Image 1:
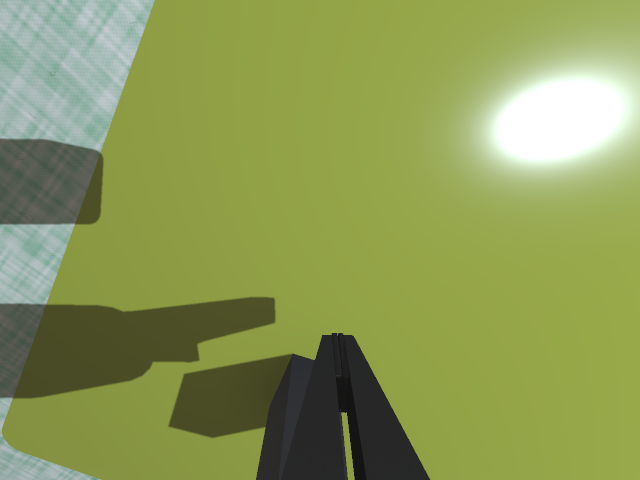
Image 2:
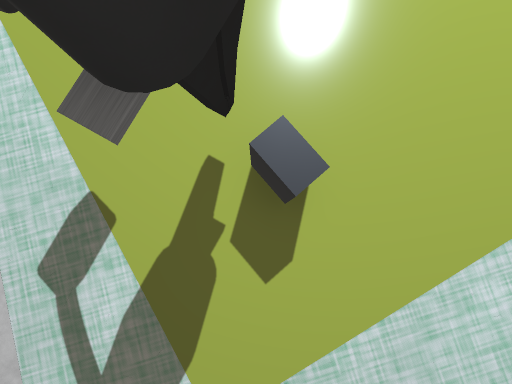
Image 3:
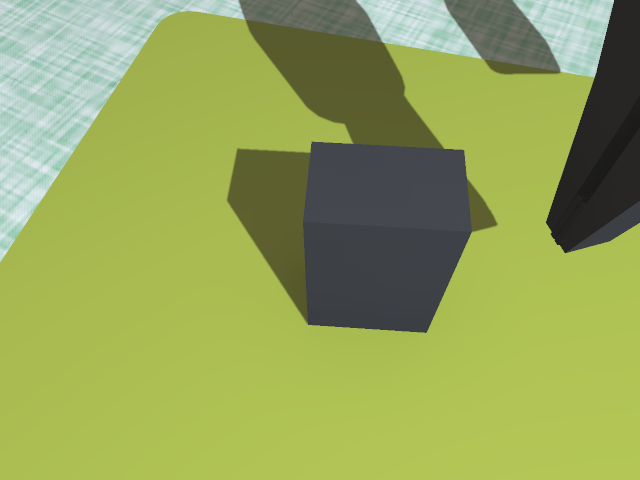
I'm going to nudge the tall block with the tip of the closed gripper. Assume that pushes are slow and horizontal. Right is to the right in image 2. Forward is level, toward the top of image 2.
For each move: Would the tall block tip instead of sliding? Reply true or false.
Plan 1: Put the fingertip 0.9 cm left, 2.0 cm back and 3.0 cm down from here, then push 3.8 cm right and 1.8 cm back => false
